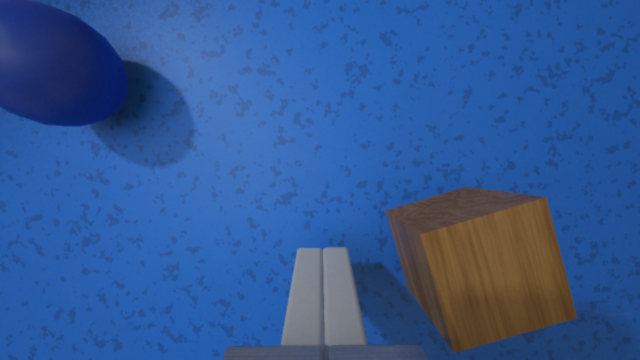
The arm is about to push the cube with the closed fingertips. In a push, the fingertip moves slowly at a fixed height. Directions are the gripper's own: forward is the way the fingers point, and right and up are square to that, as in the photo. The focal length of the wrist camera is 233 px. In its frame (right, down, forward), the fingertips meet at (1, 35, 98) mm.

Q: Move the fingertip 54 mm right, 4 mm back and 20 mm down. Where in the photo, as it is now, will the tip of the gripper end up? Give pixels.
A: (452, 309)

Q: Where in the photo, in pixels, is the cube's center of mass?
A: (461, 253)

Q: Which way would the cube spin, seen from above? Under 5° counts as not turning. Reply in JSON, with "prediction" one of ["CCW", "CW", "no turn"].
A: {"prediction": "CCW"}

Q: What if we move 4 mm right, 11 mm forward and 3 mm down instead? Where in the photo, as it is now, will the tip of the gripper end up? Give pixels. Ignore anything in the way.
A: (331, 252)
